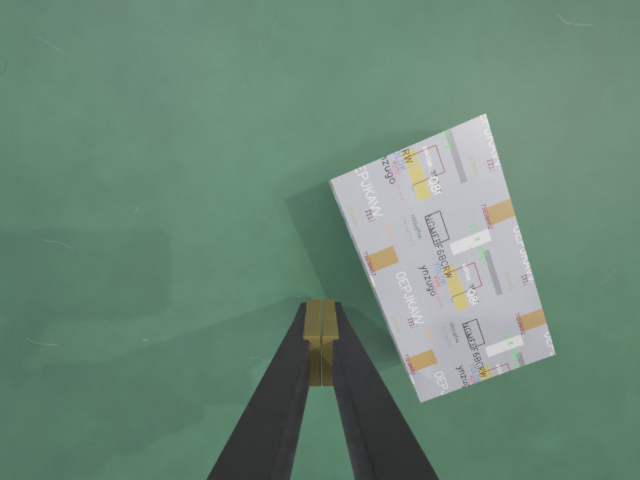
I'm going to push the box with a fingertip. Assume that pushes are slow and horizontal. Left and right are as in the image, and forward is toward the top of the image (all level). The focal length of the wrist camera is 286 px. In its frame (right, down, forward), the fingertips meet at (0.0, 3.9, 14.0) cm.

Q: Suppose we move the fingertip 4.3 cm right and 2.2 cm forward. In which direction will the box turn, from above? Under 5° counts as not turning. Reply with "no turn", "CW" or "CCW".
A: no turn
